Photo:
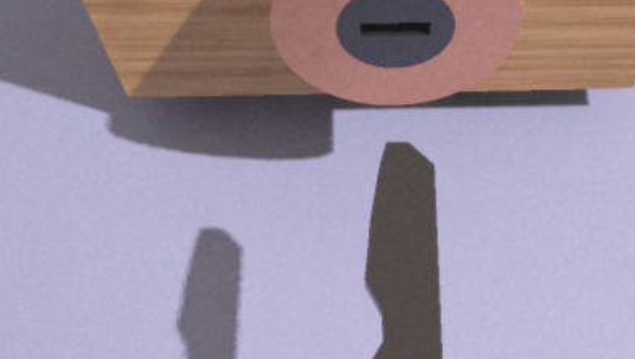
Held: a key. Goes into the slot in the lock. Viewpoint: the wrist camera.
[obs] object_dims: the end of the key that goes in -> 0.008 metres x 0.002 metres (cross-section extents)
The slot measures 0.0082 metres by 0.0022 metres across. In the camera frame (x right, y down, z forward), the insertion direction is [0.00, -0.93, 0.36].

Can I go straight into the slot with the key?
Yes. It's lined up and straight, so push it straight in.
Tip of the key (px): (397, 146)
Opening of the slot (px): (395, 29)
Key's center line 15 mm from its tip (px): (399, 270)
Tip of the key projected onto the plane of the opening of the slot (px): (394, 29)
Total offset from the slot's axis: 0 mm
